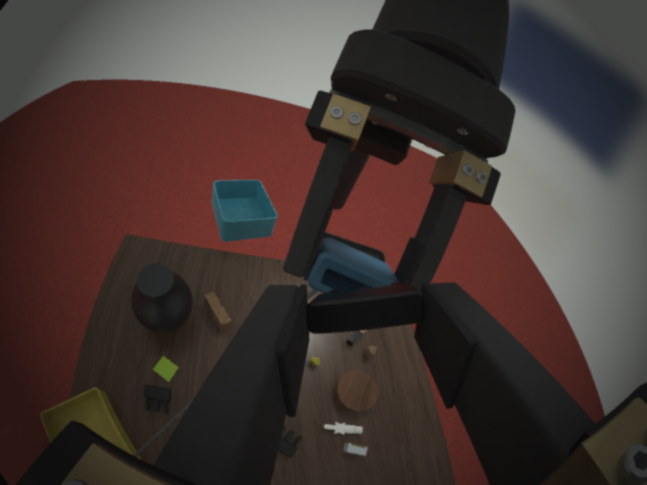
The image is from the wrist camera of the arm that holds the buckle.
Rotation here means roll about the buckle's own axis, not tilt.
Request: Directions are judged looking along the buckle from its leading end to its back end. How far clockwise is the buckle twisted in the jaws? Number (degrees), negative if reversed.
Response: 7

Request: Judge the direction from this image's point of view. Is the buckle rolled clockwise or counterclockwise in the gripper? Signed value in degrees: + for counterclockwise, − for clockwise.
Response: 7

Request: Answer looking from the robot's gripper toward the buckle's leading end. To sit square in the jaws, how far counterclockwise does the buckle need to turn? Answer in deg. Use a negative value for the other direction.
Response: -7
